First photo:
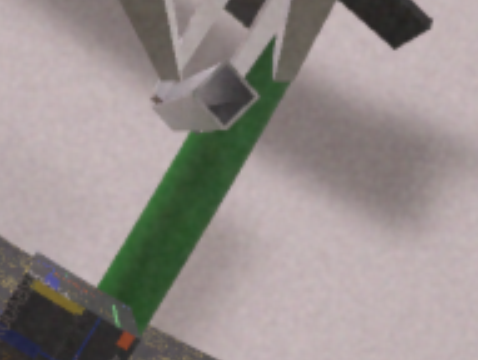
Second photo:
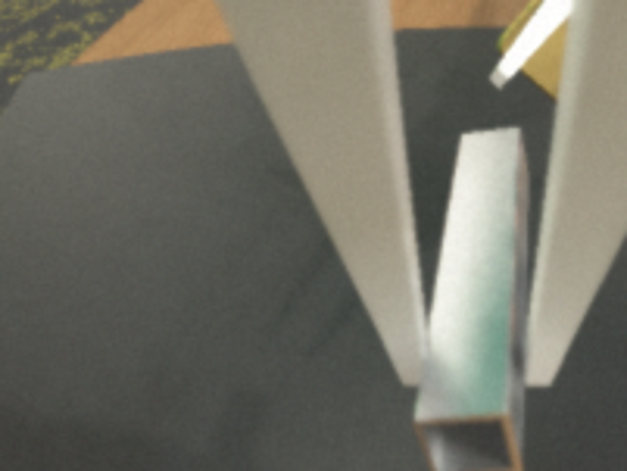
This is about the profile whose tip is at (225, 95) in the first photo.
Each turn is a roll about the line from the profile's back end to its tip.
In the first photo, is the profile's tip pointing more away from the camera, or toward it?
toward
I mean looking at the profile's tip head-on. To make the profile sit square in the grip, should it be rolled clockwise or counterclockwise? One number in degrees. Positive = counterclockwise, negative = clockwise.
10.9
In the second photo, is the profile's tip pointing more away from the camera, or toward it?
away
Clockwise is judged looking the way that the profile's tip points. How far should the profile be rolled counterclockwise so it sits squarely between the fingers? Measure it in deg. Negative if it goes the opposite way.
-10.9
